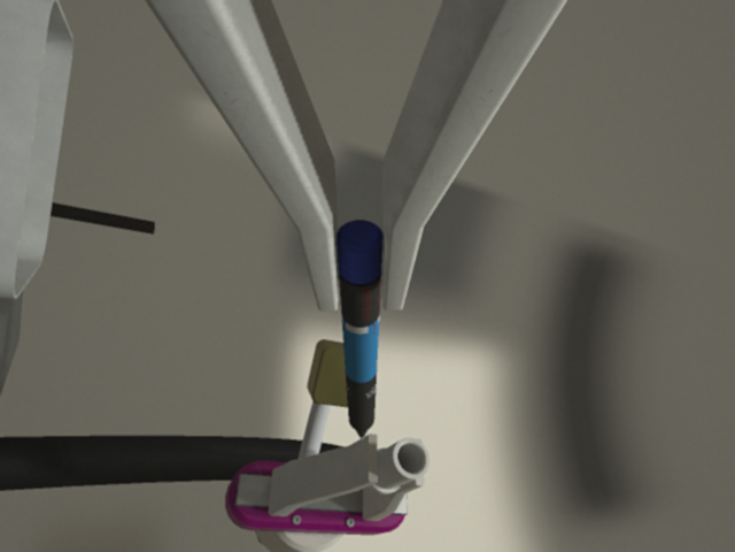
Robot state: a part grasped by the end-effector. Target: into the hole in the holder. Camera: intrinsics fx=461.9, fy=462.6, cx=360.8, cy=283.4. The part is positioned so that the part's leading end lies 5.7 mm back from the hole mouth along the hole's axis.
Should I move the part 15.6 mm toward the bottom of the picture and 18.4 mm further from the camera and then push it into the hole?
Not yet. Tilt the part's tail end 15° toward the bottom of the picture and 15° further from the camera, pivoting on its leading end. Then make that move, and push it straight in.
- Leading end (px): (361, 438)
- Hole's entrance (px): (411, 457)
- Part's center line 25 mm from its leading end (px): (361, 413)
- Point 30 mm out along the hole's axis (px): (447, 439)
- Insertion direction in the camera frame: [-0.34, 0.51, 0.79]
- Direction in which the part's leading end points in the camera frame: [0.00, 0.62, 0.79]
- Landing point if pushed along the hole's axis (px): (356, 442)
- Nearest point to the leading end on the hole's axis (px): (417, 454)
